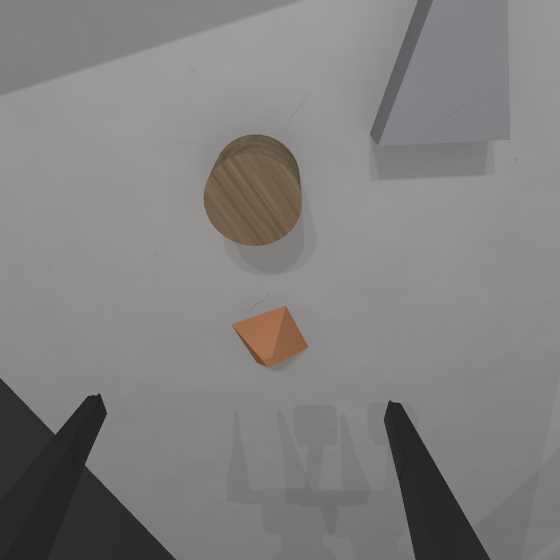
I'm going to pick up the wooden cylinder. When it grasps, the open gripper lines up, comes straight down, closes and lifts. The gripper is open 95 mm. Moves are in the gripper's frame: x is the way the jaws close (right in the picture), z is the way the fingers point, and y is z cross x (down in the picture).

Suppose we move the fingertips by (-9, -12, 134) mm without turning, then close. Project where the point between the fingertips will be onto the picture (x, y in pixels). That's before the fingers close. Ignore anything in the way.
(249, 208)

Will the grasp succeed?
No.
